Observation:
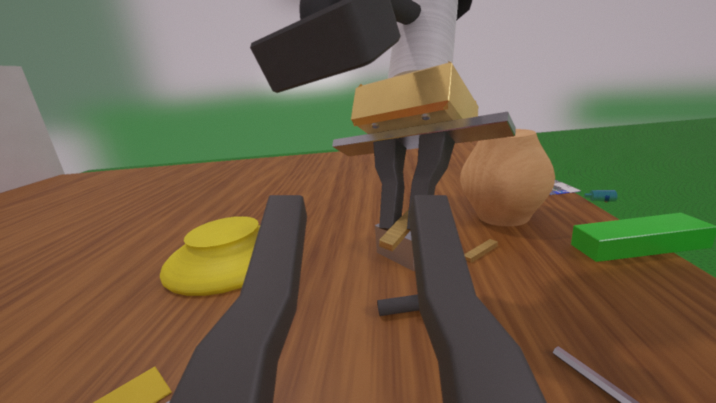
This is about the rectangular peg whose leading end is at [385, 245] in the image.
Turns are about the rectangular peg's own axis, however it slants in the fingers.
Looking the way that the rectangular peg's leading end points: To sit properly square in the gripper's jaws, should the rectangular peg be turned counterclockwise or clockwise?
Clockwise
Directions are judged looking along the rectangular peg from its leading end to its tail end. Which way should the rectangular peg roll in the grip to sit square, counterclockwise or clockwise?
Counterclockwise
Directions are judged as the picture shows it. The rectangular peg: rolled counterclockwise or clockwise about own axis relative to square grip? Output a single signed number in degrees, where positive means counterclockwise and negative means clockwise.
-19
